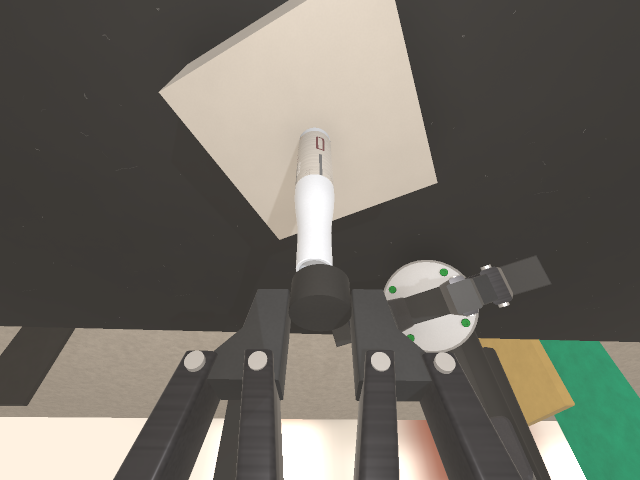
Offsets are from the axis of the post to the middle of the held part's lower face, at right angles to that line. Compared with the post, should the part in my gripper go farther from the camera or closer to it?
It should go farther from the camera.
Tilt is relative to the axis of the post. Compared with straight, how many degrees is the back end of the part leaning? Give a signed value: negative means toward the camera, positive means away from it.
-3°
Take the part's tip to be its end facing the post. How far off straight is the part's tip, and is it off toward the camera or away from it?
3°, away from the camera
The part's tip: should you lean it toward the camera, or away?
toward
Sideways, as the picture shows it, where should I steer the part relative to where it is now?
Further left
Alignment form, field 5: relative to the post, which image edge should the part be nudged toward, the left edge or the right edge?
Left edge
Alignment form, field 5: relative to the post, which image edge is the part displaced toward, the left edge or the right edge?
Right edge
